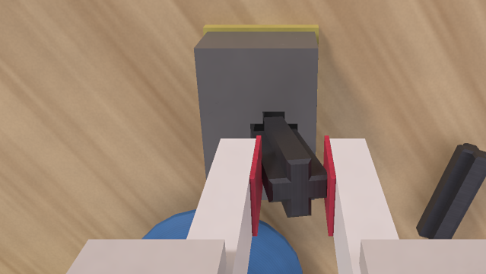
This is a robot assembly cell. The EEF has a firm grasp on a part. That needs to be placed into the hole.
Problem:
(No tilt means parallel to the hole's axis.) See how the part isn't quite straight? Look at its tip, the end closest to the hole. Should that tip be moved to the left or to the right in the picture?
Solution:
Right
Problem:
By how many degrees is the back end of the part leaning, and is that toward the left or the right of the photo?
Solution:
9°, toward the right.
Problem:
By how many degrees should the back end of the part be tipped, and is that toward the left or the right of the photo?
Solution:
9°, toward the left.
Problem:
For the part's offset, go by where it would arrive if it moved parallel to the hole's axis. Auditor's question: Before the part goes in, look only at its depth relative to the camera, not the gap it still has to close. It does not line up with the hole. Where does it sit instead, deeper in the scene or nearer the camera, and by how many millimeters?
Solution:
Nearer the camera, 2 mm
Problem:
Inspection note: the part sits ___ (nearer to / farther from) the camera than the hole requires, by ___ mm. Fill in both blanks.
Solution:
Nearer to, 2 mm
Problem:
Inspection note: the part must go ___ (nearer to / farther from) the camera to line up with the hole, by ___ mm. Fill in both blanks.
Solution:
Farther from, 2 mm
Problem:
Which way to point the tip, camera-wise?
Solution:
Toward the camera.
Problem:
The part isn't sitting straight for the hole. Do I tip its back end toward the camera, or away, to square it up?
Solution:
Away
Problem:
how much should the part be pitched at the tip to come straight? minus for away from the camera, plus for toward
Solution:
+9°
